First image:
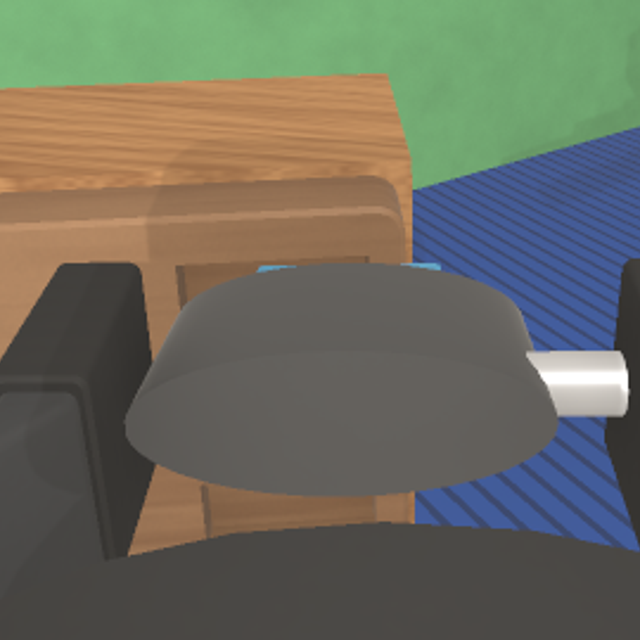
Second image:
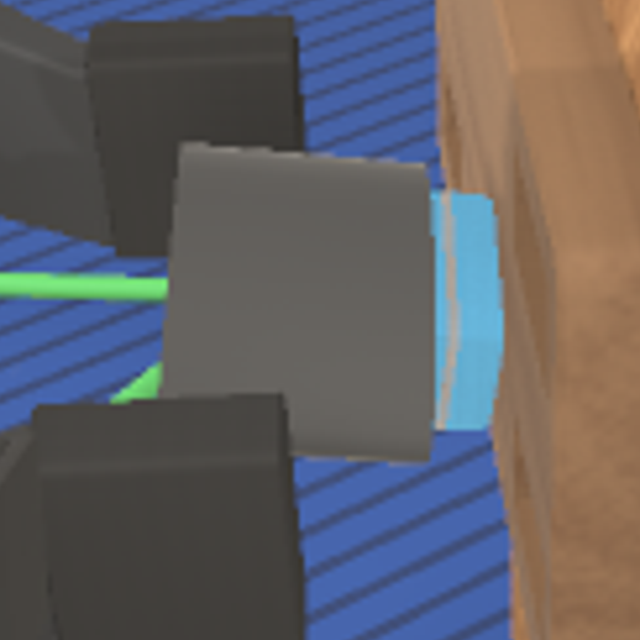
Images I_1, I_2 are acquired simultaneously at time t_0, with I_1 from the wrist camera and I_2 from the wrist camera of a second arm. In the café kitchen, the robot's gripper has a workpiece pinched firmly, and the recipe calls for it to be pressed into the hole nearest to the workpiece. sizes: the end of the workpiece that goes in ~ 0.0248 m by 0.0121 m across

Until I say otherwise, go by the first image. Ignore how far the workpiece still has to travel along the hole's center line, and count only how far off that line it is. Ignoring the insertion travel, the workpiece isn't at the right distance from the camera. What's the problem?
It's too close to the camera.
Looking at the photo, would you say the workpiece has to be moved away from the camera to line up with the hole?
Yes
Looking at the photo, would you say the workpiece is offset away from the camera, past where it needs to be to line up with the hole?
No
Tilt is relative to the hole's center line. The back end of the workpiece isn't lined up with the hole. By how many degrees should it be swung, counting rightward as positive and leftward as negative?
+4°
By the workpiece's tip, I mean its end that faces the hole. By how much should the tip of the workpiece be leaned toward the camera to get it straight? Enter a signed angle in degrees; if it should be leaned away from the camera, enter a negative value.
7°
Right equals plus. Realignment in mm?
-10.7 mm
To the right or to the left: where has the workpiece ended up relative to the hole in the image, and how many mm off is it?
To the right, 10.7 mm
